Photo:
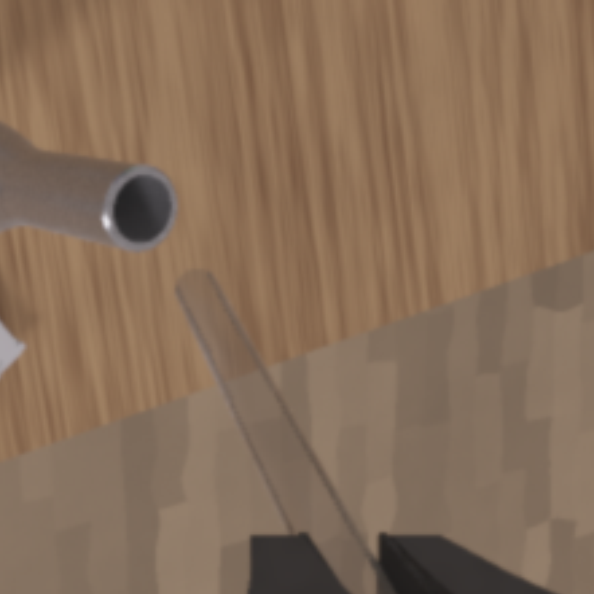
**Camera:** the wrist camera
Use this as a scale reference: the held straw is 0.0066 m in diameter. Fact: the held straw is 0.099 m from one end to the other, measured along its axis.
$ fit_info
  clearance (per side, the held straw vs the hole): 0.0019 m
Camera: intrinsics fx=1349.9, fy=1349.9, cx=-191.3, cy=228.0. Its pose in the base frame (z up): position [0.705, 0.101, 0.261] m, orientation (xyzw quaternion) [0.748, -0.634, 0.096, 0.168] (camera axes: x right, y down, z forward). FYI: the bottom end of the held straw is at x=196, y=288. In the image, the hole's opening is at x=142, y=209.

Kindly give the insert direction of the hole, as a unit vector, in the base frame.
[0.00, 0.00, -1.00]
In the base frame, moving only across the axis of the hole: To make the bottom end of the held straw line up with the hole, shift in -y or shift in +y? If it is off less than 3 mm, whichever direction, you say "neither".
+y
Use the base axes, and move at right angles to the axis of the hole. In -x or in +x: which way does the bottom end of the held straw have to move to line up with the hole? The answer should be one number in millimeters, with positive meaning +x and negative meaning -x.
10.5
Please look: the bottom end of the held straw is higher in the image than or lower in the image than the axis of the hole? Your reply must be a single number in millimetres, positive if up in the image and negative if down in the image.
-9.9
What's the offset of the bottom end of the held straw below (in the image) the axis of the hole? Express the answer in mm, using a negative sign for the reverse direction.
9.9
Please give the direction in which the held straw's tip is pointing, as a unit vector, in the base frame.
[0.25, -0.40, -0.88]
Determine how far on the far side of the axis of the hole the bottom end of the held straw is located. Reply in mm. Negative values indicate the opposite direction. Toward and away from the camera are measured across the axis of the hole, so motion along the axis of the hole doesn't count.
11.9
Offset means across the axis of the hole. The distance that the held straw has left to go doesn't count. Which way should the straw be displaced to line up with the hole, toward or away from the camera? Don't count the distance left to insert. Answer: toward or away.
toward
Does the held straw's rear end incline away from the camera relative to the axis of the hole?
No
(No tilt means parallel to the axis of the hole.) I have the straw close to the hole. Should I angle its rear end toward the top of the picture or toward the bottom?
Top
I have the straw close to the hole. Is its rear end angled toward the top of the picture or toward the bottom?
Bottom
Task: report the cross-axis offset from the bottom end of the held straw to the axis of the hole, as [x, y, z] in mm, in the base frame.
[10.5, 11.3, 0.0]
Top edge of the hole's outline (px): x=150, y=175
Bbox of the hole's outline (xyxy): [112, 174, 171, 243]
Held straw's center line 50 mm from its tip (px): x=272, y=434
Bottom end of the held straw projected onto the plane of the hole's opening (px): x=190, y=287
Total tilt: 28°
